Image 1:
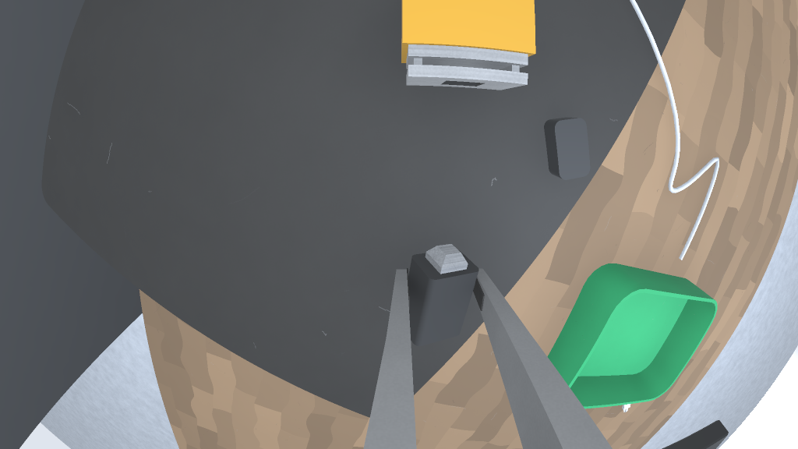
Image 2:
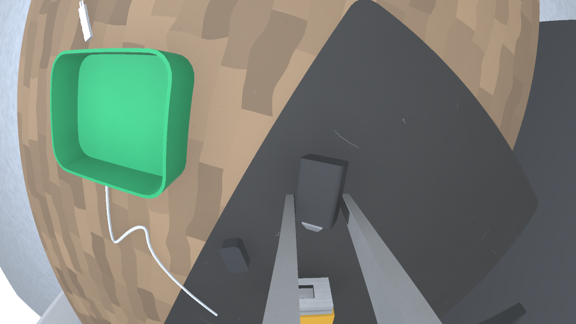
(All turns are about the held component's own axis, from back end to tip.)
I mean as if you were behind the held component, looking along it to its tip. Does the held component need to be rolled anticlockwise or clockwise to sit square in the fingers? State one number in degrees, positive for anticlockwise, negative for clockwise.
24
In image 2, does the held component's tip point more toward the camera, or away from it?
away
